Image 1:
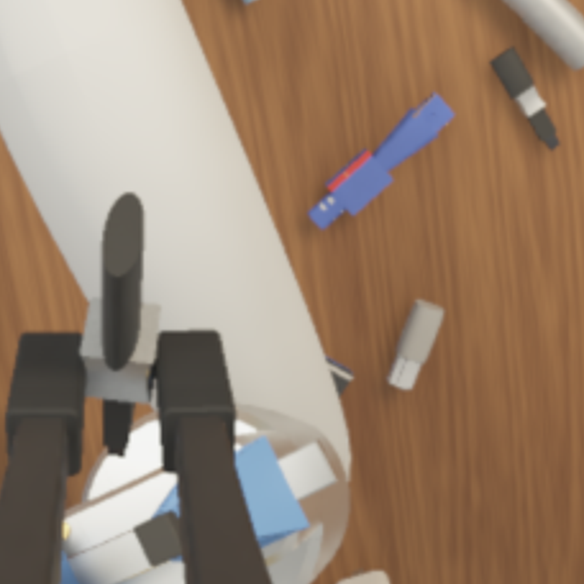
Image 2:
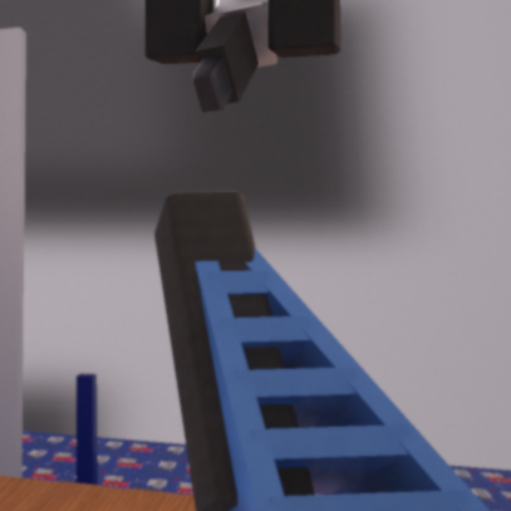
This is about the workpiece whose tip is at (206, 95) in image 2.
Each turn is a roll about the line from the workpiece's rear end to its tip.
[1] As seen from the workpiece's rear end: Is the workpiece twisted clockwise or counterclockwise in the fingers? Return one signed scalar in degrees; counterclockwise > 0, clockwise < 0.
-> -8
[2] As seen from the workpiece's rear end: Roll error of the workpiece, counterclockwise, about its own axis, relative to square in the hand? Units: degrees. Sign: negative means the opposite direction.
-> -8
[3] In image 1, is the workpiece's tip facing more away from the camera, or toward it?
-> Away
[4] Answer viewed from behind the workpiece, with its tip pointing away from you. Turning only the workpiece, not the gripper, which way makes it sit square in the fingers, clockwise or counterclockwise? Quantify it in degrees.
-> 8° counterclockwise
